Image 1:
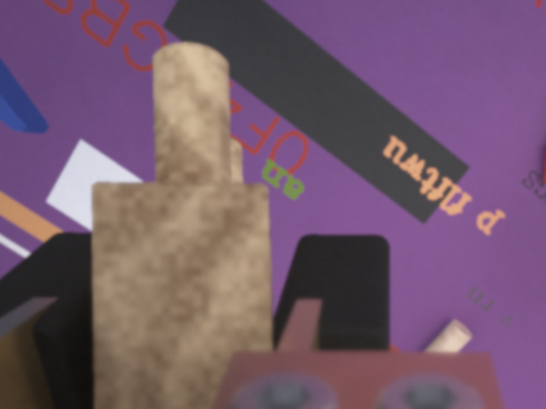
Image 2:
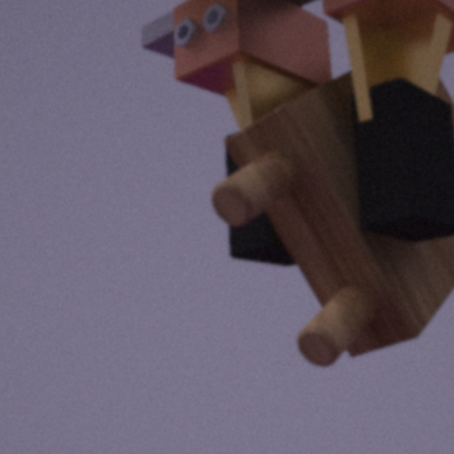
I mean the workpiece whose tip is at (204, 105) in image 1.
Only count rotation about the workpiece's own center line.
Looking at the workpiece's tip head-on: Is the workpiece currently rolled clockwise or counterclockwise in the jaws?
counterclockwise
